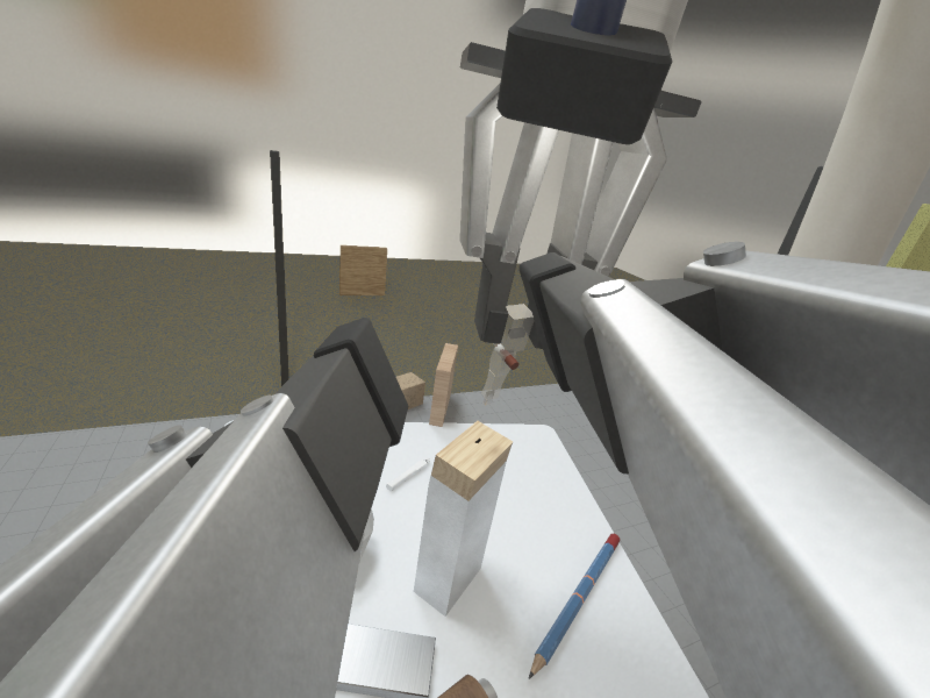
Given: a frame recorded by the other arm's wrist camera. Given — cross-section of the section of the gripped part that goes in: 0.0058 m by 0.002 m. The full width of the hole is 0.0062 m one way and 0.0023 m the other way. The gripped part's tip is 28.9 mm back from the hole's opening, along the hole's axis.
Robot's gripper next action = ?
Tilt the gripped part's back end 2° left and 9° away from the camera, pivoting on its leading end. Twist it 25° counterclockwise, as seen from its back end. Move the gripped part 1.3 mm right. Then slide it straight in.
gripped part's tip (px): (487, 403)
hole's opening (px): (478, 441)
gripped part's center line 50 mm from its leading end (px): (510, 337)
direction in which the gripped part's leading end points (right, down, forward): [-0.21, 0.78, 0.59]
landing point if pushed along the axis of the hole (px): (476, 440)
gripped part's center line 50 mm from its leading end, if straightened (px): (508, 329)
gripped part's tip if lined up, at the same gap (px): (489, 404)
